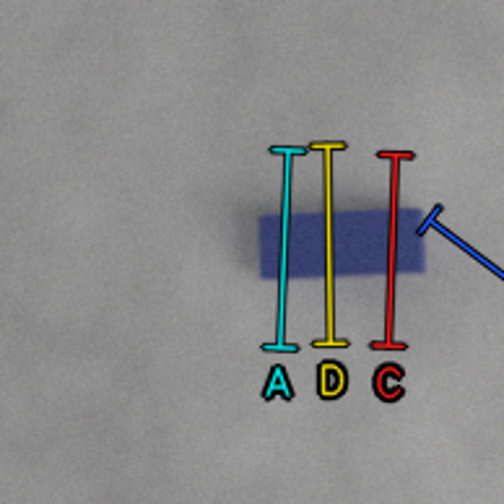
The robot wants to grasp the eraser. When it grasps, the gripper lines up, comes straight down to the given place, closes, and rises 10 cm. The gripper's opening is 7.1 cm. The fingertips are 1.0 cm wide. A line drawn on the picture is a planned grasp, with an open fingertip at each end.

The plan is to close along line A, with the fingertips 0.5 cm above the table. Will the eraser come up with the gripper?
Yes.
